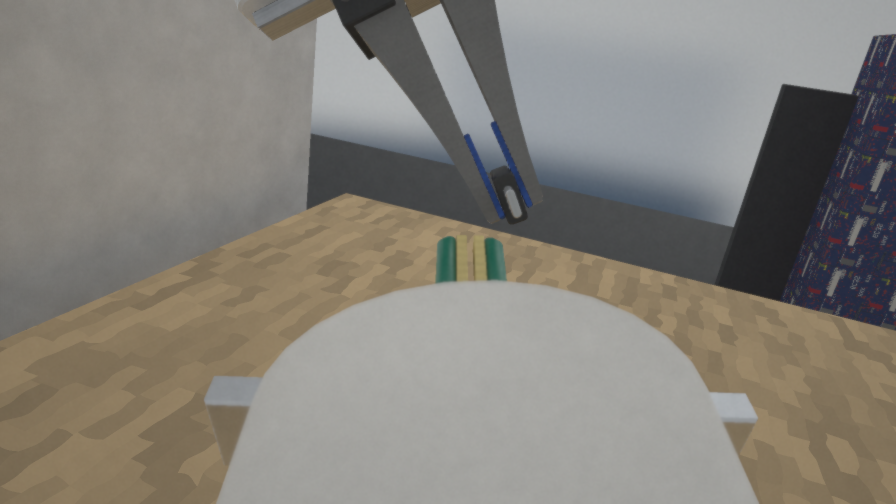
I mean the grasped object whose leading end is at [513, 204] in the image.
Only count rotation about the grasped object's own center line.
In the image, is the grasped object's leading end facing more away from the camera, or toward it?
Toward
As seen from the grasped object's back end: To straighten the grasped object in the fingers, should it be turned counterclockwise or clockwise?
Clockwise
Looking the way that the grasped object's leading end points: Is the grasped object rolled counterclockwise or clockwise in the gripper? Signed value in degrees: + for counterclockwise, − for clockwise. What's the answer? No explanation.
4
